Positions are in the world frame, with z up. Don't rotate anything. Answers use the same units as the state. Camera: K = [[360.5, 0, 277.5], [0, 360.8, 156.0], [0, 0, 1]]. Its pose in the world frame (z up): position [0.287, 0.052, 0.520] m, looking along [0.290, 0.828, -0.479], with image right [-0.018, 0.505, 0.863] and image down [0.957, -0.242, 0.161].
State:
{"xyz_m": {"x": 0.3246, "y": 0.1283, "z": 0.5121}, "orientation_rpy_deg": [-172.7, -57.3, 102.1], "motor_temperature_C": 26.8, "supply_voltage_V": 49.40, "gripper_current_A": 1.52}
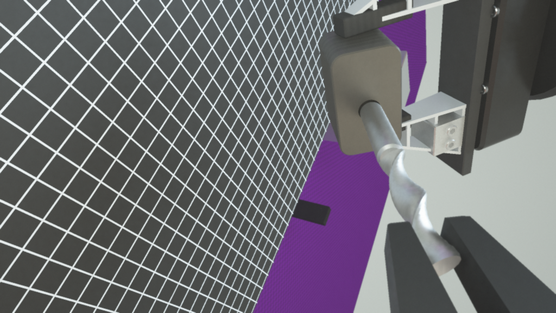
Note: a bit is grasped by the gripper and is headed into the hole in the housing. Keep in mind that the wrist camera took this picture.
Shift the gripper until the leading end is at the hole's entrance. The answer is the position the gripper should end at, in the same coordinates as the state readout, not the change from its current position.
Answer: {"x": 0.3243, "y": 0.1293, "z": 0.5113}

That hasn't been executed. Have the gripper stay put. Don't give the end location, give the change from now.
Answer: {"x": 0.0000, "y": 0.0000, "z": 0.0000}
